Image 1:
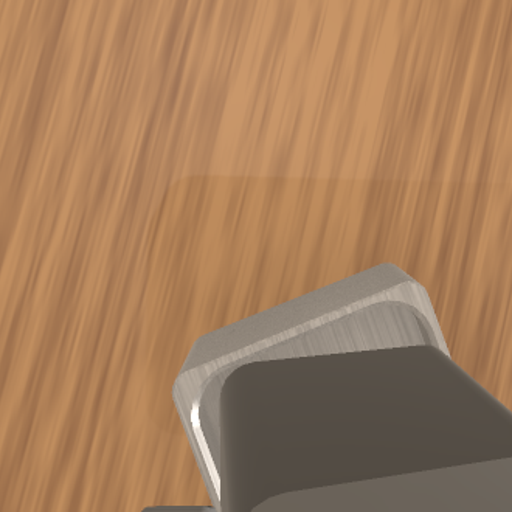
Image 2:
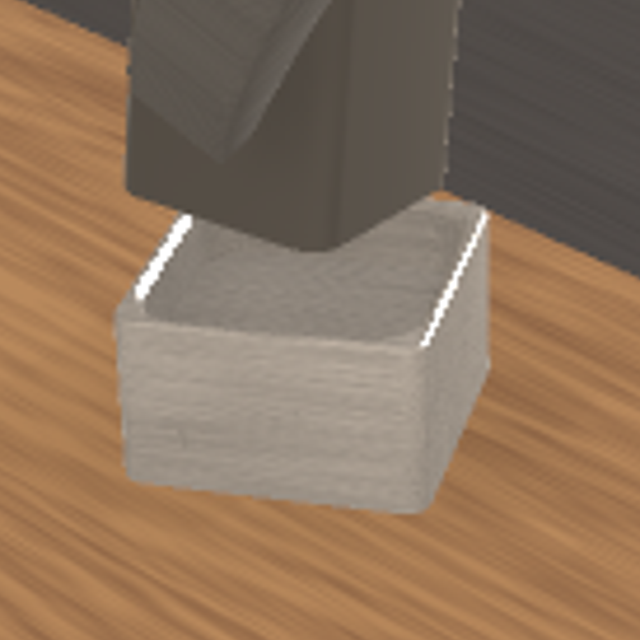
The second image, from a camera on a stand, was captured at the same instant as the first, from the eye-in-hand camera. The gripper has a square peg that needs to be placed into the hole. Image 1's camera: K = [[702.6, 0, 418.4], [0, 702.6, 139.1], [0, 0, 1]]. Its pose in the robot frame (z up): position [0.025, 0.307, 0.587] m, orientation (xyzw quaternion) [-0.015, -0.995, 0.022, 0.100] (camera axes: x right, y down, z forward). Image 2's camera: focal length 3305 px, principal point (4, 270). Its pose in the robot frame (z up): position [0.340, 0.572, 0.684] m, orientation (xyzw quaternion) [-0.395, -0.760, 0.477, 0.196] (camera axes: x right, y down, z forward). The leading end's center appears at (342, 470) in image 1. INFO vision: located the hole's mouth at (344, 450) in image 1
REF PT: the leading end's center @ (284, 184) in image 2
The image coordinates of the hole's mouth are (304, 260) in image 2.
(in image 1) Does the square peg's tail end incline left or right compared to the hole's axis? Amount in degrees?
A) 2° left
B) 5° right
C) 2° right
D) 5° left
B

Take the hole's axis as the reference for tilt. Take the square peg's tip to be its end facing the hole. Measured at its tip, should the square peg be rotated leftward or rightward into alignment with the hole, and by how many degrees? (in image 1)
Rightward, 5°

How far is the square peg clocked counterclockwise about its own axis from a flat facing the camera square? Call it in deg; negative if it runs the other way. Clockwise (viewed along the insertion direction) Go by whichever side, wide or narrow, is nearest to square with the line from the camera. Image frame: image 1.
-22

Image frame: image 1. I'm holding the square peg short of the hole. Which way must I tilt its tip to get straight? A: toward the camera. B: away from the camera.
B

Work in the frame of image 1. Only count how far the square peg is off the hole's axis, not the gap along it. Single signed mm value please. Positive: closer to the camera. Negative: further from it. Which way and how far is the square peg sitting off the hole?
2.0

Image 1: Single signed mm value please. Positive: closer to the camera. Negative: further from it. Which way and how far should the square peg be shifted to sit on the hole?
-2.0

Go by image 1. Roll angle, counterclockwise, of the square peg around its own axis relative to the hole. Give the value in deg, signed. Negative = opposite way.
-19
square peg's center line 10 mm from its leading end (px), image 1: (357, 505)
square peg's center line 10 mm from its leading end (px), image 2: (288, 114)
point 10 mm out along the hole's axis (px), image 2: (301, 194)
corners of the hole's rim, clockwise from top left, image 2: (209, 186), (473, 209), (409, 342), (128, 314)
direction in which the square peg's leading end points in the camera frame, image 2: [-0.02, 0.90, 0.43]
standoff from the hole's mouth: 11.6 mm
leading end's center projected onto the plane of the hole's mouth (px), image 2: (287, 261)
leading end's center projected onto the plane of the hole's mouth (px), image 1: (335, 439)

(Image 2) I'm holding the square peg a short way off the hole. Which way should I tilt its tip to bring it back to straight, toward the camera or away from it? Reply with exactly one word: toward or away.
away

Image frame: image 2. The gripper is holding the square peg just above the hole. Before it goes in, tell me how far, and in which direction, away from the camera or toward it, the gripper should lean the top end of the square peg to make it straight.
3 degrees, toward the camera
